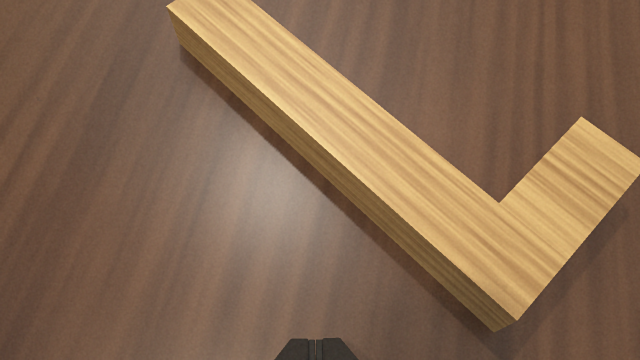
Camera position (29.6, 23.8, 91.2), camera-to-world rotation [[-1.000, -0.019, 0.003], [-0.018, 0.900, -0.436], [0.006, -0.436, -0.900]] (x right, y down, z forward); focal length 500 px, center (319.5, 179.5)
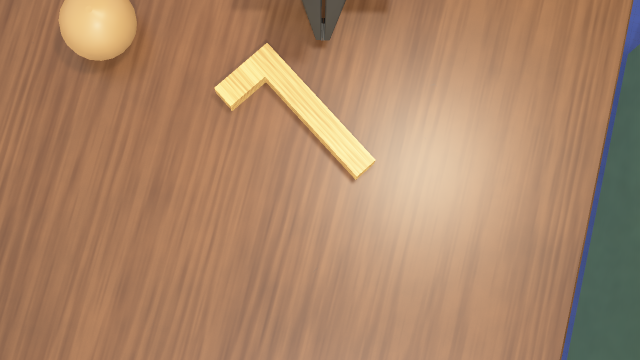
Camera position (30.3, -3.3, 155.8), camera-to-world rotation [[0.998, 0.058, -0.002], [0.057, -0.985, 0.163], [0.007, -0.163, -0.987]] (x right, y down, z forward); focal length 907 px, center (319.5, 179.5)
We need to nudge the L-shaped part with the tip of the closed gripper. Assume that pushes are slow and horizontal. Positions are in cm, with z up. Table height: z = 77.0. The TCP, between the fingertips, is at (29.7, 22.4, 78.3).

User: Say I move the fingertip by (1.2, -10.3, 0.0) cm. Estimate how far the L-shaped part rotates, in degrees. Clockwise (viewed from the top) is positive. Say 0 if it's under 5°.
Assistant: 19

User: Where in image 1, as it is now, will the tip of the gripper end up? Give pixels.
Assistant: (286, 31)

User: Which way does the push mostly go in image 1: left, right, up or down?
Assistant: up
